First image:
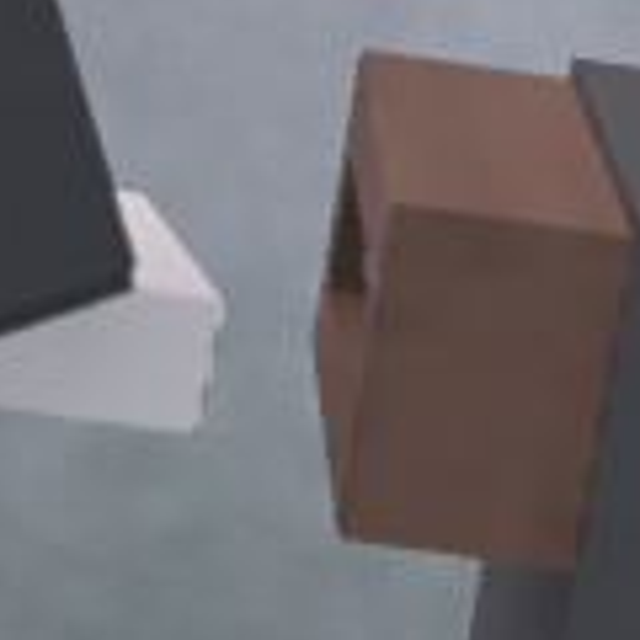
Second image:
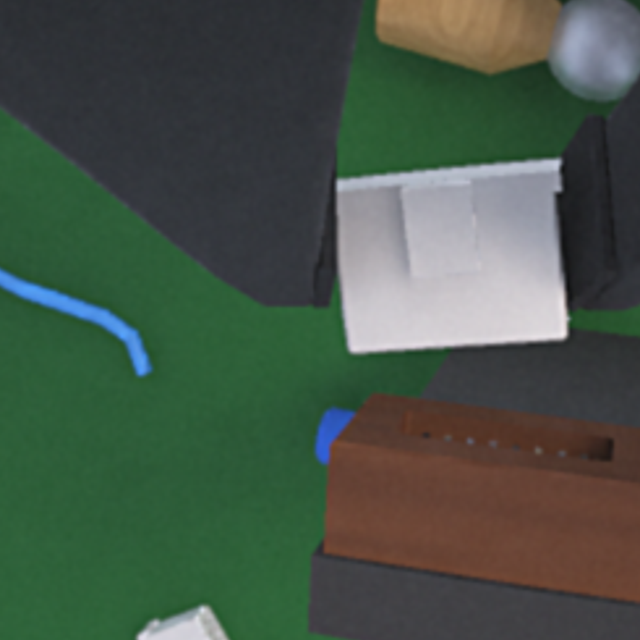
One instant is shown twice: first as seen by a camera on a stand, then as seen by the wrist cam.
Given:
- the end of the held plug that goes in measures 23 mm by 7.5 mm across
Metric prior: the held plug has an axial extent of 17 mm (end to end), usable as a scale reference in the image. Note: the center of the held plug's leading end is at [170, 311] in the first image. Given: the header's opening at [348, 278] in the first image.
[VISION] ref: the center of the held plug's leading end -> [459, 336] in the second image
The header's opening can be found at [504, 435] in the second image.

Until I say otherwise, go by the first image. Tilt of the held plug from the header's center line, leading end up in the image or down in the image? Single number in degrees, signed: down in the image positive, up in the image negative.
+1
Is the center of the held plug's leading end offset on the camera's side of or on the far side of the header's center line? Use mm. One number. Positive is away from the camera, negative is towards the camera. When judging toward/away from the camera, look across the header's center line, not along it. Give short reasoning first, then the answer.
The first image: leading end at [170, 311], header at [348, 278]
The second image: leading end at [459, 336], header at [504, 435]
Let g be the gap along the axis, d the offset away from the first image's camera, and s the offset downward in the first image
s ≈ 3.2 mm
In the first image it looks 9.2 mm out along the axis: 1.0 g + 0.09 d = 9.2
In the second image it looks -5.8 mm across the axis (right is positive): 0.98 d - 0.19 s = -5.8
Solving: g = 9.7 mm, d = -5.3 mm
Answer: -5.3
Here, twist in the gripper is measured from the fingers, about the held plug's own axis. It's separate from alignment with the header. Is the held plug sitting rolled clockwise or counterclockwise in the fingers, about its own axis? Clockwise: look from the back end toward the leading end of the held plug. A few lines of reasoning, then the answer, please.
Across its leading end, its midline runs from [156, 377] to [184, 244]
Square in the fingers, that would run from [160, 380] to [180, 242]
So it's rolled about 15° clockwise
Answer: clockwise
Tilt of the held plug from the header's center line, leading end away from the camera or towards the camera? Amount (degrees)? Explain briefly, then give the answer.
If it were straight, the held plug would be seen about 87° from end-on
It's seen about 77° from end-on
Its back end leans 87 - 77 = 10° towards the camera, so its leading end points away from the camera
Answer: away, 10°
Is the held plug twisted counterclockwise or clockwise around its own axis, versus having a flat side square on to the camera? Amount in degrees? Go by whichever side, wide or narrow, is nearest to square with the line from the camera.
clockwise, 13°
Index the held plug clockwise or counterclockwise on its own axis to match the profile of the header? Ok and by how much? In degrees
clockwise, 3°
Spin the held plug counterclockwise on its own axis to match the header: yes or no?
no
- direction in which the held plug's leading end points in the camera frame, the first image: [0.95, 0.17, 0.25]
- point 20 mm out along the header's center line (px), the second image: [521, 249]
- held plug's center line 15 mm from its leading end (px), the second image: [443, 196]
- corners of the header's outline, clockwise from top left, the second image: [405, 409], [614, 437], [612, 462], [389, 432]
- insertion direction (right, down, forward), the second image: [-0.03, 0.94, 0.35]
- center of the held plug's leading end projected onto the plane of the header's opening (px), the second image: [452, 423]
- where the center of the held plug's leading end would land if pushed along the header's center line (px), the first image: [348, 337]
